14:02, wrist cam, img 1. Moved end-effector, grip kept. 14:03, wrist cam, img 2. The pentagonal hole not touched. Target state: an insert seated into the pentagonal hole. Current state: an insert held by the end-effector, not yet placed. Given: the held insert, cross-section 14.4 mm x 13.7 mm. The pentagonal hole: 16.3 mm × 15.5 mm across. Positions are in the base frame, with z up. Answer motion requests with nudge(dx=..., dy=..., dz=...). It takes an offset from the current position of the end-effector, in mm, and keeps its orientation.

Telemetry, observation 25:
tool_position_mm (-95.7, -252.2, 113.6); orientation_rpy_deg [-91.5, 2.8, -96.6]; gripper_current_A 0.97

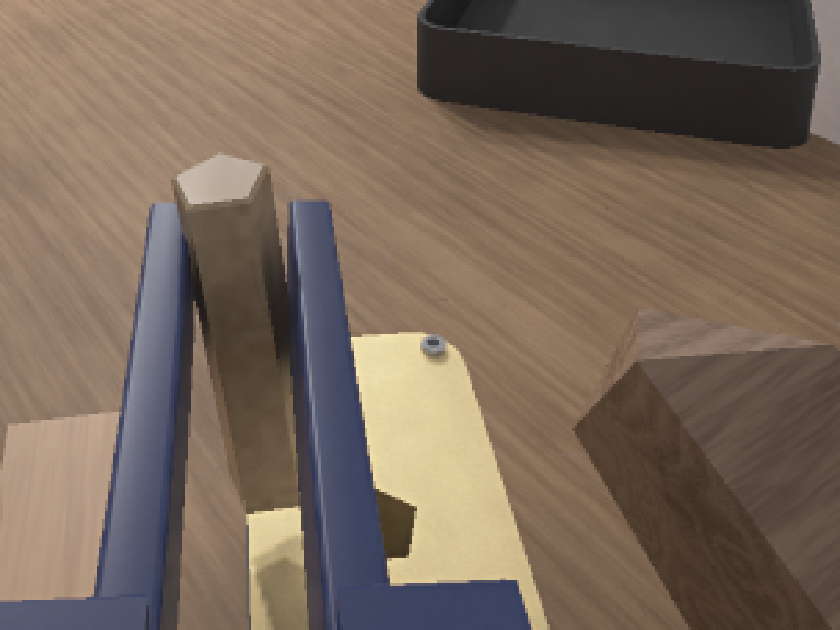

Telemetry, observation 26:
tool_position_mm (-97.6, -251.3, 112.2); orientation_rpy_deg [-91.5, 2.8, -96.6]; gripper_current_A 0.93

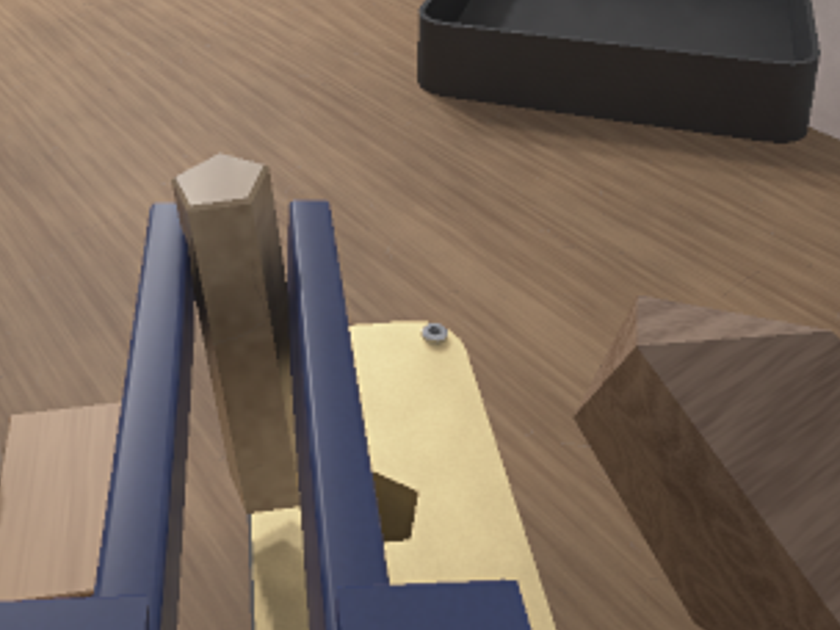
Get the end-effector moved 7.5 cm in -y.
nudge(dx=0.0, dy=-75.0, dz=0.0)
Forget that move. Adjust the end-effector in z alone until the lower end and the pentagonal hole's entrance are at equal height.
nudge(dx=0.0, dy=0.0, dz=-6.8)
